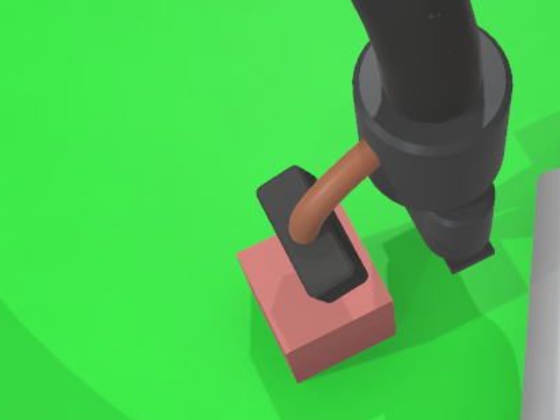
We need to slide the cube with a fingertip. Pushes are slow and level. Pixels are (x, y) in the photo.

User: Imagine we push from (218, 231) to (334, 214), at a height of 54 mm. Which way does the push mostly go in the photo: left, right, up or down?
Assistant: right

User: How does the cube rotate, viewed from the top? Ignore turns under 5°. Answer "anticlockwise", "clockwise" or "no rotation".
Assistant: clockwise
